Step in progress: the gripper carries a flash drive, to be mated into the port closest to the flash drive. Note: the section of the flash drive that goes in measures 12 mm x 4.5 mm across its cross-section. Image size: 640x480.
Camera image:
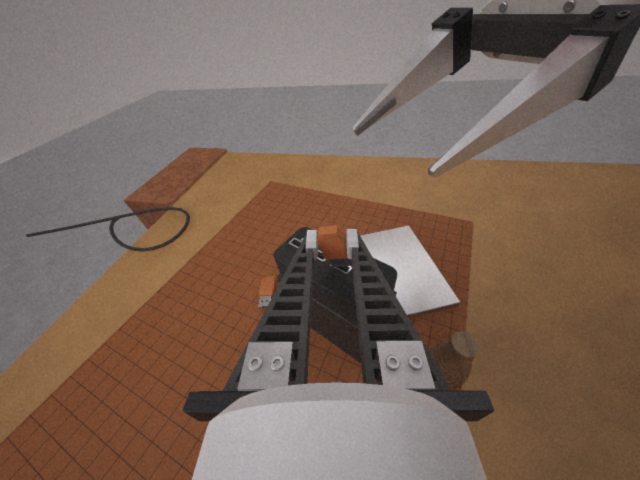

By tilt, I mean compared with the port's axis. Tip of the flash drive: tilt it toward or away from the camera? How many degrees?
Toward, 6°
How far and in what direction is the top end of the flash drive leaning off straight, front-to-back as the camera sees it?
6° toward the camera
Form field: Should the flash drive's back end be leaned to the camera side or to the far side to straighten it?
The back end should be leaned 6° to the far side.
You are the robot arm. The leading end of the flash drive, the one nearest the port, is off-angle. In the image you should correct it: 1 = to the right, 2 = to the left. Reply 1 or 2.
2
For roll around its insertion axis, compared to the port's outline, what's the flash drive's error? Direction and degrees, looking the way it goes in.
Counterclockwise 30°
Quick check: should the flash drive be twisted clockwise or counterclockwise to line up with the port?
clockwise
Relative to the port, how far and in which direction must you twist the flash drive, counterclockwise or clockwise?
Twist it 30° clockwise.
